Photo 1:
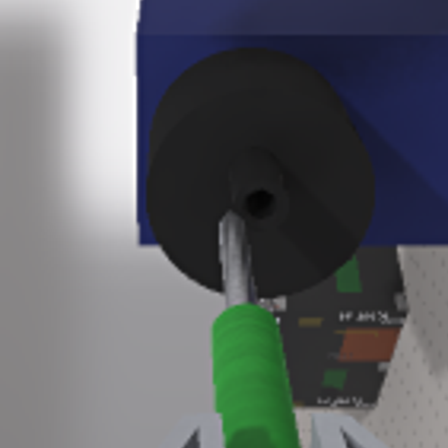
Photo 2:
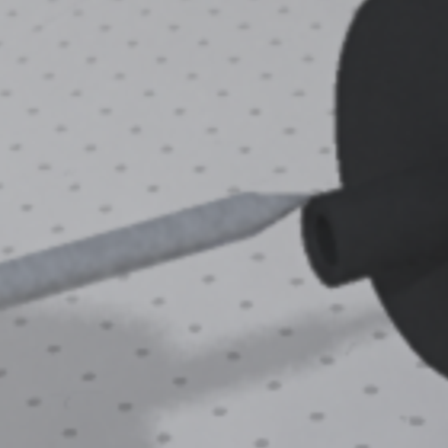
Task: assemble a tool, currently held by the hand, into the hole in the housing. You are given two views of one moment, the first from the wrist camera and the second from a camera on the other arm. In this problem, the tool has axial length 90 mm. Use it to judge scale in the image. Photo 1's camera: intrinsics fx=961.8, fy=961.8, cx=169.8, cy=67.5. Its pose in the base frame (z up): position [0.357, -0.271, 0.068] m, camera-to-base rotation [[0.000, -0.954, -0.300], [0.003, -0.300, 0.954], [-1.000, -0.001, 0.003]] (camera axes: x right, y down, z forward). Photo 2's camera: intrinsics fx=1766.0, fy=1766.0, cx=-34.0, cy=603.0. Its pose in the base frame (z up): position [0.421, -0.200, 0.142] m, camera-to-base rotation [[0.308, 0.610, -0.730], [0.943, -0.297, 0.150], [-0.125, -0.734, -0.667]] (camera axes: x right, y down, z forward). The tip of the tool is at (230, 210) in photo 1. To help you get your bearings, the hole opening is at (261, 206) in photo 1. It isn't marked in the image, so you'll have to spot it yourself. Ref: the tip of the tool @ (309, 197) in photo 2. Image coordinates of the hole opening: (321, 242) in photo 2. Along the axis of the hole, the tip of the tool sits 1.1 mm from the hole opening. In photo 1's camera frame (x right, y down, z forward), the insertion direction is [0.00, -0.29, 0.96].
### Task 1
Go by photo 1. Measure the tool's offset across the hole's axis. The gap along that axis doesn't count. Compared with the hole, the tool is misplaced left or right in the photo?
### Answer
Left
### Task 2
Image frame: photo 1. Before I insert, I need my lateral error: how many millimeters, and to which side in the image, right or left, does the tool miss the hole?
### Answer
4.9 mm, left
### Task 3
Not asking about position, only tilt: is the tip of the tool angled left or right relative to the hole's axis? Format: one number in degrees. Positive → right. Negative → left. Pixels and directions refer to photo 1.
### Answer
0
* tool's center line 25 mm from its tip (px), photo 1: (240, 293)
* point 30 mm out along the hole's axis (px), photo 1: (282, 307)
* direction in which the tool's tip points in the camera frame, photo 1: [0.01, -0.29, 0.96]
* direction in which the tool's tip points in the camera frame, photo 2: [0.94, -0.30, 0.16]
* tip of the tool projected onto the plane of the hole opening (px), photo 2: (320, 193)
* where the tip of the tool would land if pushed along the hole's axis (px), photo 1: (229, 207)
